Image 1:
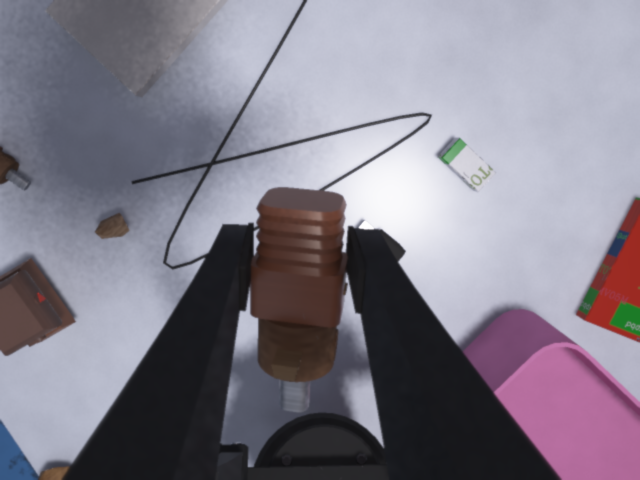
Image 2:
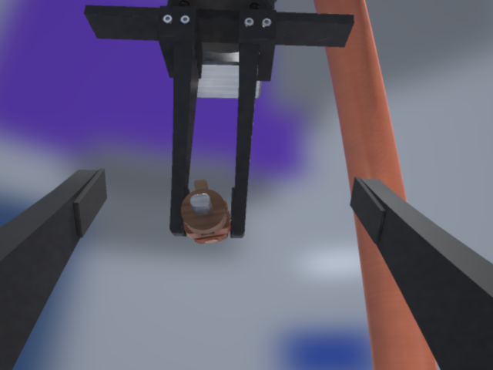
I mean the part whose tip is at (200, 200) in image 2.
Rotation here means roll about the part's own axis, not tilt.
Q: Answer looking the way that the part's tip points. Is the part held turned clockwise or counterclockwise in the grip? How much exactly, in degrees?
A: 11° clockwise
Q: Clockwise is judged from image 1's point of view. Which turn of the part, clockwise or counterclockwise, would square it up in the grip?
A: Counterclockwise
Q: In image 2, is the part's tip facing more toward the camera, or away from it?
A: Toward
